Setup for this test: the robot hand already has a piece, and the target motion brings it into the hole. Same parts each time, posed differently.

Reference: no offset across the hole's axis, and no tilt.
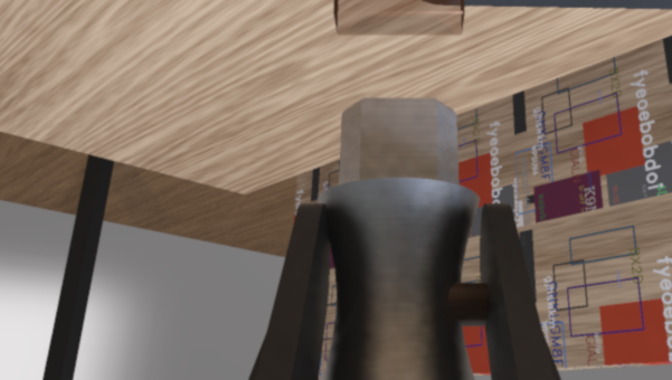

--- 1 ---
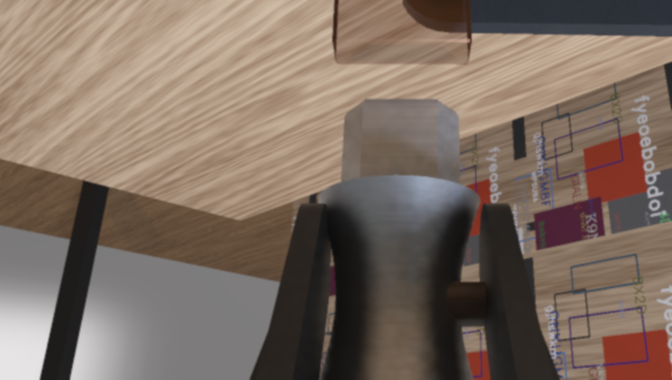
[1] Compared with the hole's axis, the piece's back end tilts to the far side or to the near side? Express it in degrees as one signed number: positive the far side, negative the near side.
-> 0
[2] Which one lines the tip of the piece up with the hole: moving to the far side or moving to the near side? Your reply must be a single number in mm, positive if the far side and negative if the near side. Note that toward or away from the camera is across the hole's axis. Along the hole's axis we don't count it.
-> -6.6
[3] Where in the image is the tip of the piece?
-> (400, 105)
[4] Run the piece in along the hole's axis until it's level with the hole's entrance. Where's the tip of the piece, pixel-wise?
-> (401, 70)

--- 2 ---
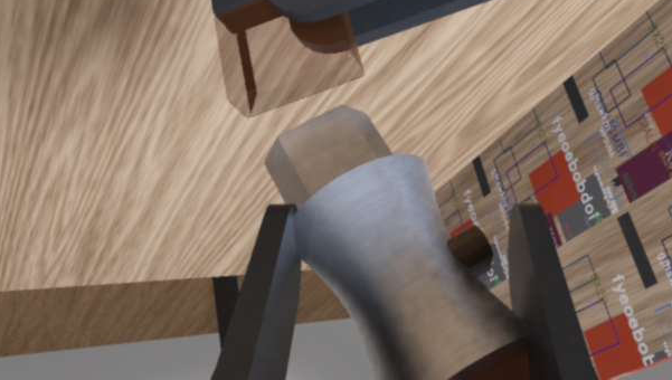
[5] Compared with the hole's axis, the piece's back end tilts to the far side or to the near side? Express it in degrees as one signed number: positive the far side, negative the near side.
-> -5
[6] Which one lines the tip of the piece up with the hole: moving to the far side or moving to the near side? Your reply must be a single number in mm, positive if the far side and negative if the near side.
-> -3.0
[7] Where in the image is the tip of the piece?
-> (312, 127)
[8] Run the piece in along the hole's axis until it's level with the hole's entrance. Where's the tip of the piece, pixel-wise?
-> (305, 94)
